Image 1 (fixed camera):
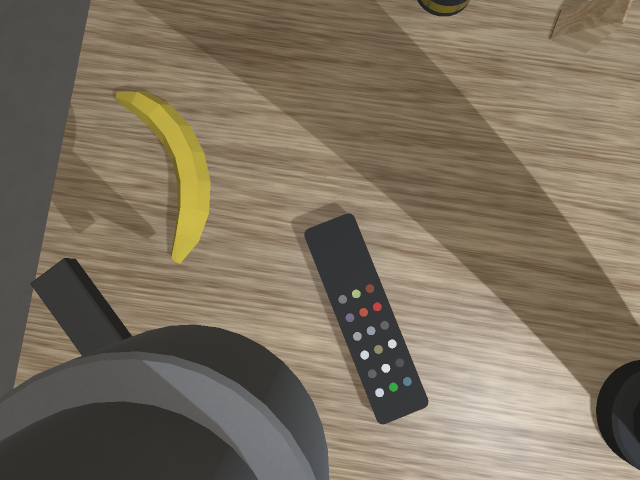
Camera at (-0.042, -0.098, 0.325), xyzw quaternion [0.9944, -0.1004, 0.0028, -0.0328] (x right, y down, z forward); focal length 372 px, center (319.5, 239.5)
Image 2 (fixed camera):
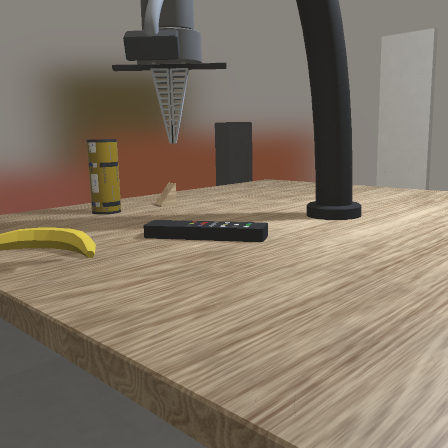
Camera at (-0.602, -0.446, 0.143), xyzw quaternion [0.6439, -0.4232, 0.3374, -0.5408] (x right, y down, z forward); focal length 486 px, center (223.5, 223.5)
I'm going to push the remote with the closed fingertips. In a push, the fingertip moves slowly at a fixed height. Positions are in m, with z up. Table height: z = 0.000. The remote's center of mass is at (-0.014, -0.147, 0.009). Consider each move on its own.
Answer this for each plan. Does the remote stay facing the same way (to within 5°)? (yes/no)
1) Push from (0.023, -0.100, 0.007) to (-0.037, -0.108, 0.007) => no
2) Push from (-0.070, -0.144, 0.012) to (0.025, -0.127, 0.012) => no
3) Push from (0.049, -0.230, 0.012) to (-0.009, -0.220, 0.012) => no
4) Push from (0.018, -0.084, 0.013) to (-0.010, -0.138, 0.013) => no
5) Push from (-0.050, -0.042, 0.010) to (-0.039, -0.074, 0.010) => yes
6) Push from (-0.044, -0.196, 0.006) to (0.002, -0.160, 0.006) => no
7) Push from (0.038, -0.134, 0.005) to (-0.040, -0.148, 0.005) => no
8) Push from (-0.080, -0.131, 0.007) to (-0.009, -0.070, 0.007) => no
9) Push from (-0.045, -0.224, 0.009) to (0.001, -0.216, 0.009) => no
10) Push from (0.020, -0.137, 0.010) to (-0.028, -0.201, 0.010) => no
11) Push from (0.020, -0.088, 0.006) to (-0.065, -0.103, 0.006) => no
